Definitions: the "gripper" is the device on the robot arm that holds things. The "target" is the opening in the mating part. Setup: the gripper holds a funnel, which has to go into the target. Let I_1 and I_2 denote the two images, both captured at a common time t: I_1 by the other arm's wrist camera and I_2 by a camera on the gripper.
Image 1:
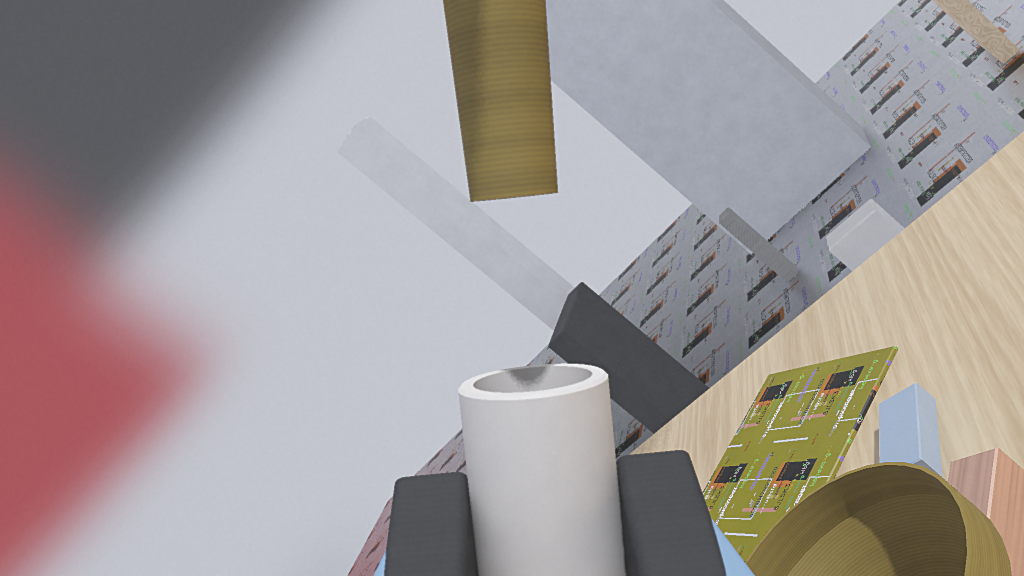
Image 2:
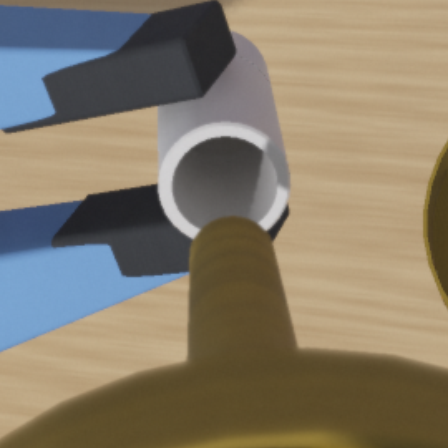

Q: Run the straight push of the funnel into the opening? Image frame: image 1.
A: Yes. It's lined up and straight, so guide it straight in.

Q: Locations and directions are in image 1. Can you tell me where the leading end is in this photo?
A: (514, 197)

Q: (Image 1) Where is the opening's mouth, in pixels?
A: (532, 378)

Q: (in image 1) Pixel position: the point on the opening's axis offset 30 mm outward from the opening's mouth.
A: (507, 129)

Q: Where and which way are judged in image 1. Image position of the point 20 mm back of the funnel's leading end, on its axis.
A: (496, 25)

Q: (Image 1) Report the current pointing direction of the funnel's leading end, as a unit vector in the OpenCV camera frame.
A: [0.10, 0.99, 0.09]

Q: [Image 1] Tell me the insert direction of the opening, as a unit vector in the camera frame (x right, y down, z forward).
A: [0.10, 0.99, 0.09]

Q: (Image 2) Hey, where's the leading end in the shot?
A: (232, 254)

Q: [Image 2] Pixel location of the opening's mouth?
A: (224, 186)

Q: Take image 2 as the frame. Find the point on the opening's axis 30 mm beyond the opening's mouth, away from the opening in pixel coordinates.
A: (235, 283)

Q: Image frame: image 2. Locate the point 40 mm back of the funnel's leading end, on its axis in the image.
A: (250, 427)

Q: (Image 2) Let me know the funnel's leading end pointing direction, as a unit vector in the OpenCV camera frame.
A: [-0.04, -0.49, 0.87]

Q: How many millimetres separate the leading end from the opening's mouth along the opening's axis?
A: 22 mm

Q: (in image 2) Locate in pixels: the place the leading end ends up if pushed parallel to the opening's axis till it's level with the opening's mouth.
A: (224, 186)

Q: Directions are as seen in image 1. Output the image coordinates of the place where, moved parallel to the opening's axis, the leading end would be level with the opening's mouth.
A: (532, 378)
